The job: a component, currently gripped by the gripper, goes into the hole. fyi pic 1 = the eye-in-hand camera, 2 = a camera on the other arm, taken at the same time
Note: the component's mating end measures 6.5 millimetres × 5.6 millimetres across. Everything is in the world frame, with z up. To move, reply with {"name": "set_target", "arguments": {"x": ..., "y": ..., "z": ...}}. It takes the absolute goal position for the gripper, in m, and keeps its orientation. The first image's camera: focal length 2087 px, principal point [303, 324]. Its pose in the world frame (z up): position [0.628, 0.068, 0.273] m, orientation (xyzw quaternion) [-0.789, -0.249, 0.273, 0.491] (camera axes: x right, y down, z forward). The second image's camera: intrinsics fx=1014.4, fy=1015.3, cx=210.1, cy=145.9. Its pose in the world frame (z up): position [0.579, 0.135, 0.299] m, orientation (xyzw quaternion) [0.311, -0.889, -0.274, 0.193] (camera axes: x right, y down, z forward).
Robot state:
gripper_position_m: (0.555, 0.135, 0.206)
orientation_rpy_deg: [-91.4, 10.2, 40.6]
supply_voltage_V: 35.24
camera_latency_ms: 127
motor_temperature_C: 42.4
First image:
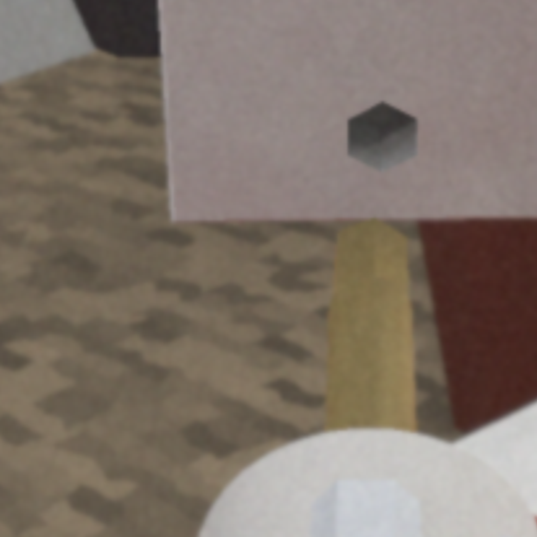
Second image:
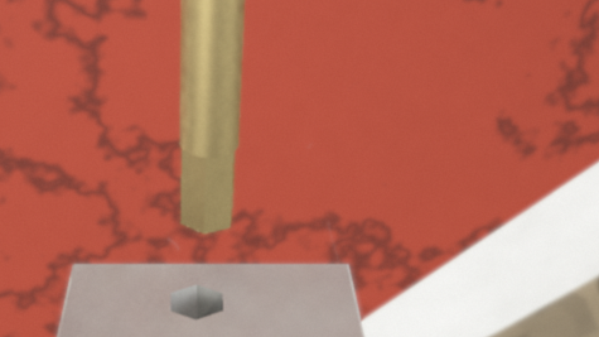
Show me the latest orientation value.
[-91.4, 10.2, 40.6]
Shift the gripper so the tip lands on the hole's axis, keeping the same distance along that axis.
{"name": "set_target", "arguments": {"x": 0.558, "y": 0.135, "z": 0.212}}
